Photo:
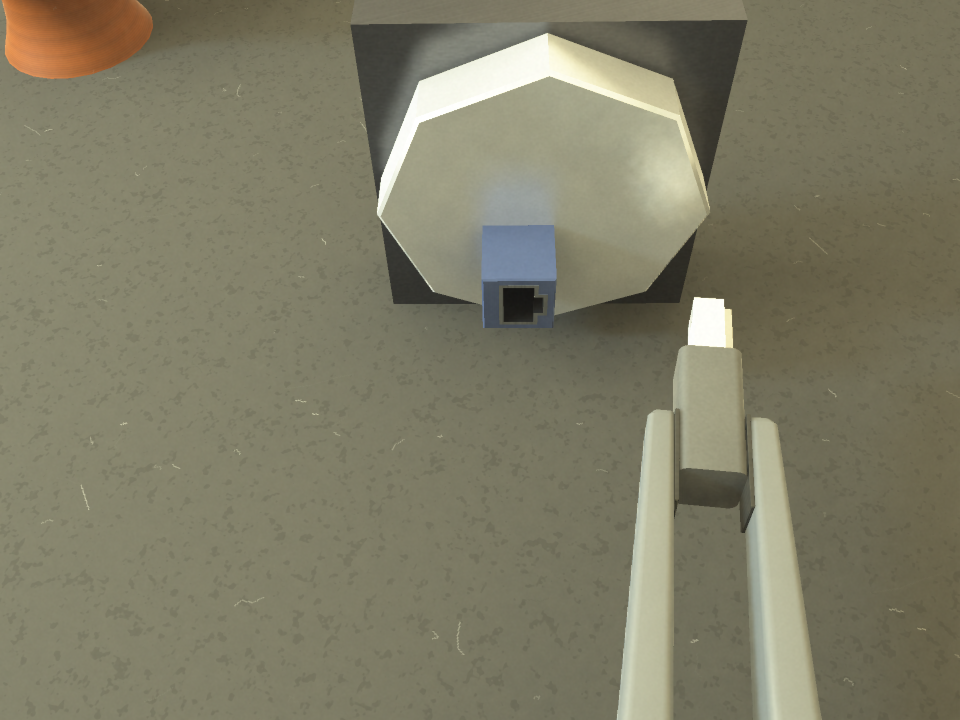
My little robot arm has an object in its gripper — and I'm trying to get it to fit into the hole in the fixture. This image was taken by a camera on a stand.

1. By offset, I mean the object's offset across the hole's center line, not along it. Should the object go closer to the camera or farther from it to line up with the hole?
Closer

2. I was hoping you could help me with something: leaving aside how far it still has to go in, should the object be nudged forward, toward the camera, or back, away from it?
forward

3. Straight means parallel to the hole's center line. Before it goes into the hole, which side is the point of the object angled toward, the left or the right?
It's angled toward the right.

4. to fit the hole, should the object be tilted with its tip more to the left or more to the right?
left

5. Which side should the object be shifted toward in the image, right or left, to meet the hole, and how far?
Left, 42.7 mm

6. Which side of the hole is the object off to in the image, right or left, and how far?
Right, 42.7 mm

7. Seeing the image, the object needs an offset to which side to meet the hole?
The left
